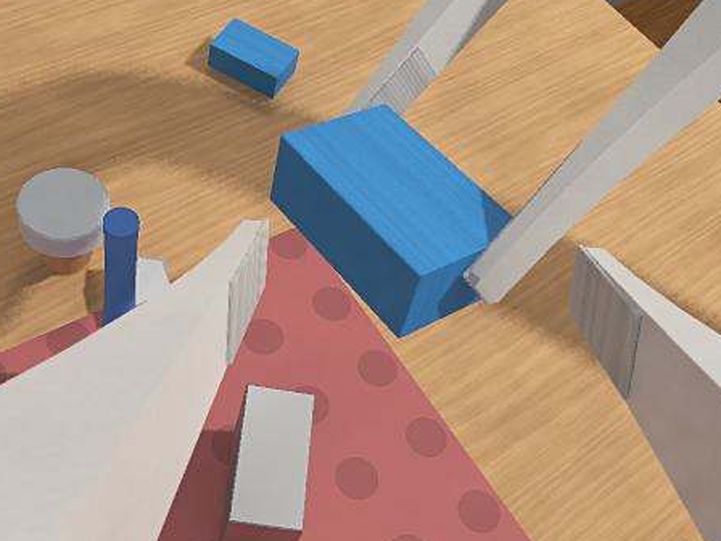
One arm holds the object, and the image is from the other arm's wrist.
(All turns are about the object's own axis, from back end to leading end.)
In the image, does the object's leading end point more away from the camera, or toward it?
Toward

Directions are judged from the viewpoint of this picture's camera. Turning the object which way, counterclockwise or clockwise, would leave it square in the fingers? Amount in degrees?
Counterclockwise, 9°

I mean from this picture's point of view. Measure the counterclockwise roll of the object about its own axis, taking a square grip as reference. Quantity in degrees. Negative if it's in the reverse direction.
-9
